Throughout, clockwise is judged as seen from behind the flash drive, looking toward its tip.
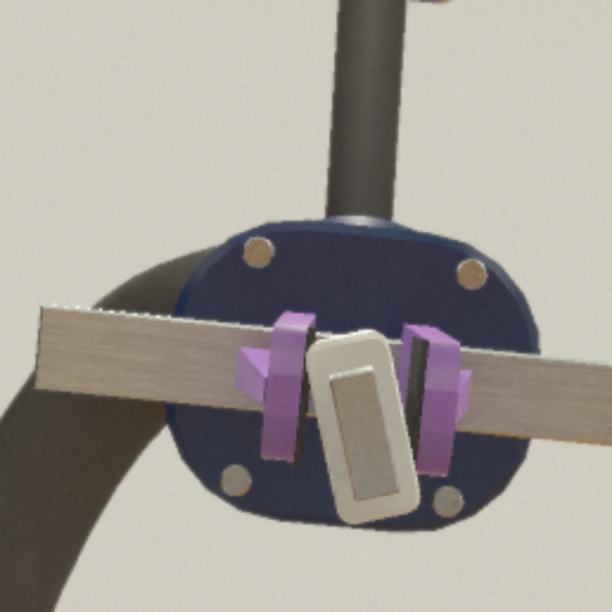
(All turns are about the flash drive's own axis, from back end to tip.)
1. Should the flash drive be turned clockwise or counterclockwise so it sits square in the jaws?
counterclockwise
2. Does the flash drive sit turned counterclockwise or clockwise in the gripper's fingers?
clockwise
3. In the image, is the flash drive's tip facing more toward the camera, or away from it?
toward
